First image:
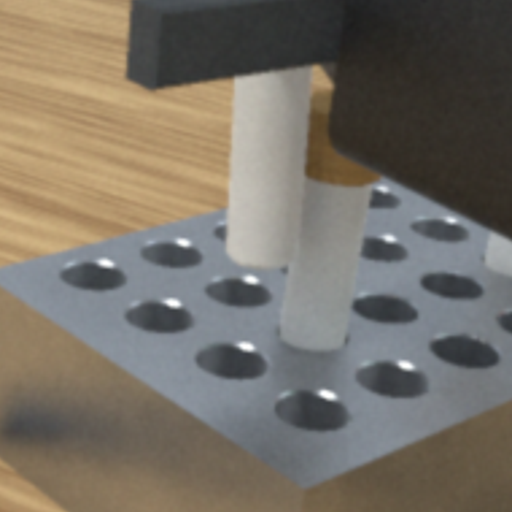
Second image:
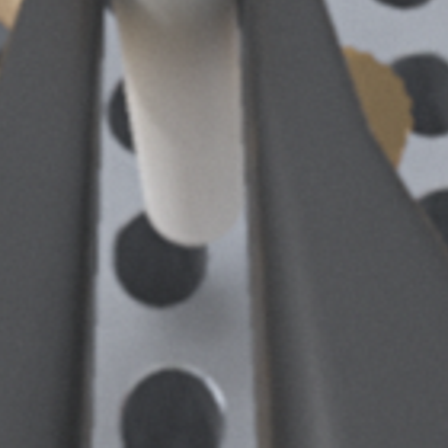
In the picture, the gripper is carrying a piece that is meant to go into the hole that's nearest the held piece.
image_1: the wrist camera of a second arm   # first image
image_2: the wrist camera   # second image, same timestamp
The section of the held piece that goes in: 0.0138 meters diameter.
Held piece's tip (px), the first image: [261, 255]
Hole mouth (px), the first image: [232, 360]
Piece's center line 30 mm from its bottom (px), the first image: [271, 100]
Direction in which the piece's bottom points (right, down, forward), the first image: [-0.02, 0.81, 0.59]
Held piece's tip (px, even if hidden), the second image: [194, 197]
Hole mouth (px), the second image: [160, 254]
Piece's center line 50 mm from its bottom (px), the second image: [177, 13]
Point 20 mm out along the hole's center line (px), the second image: [161, 205]
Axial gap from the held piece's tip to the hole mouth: 21 mm
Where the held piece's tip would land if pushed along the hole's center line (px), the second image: [191, 250]
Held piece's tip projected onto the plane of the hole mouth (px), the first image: [248, 353]
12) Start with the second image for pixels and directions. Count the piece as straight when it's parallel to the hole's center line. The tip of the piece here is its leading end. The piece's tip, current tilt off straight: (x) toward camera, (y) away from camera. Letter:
x
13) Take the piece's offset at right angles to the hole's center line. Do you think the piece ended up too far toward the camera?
No
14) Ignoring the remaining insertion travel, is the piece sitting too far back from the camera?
Yes.
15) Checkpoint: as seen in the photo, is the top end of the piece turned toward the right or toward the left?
left
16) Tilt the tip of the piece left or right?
Left
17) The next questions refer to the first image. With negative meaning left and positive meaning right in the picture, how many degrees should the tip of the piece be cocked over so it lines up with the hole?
-4°
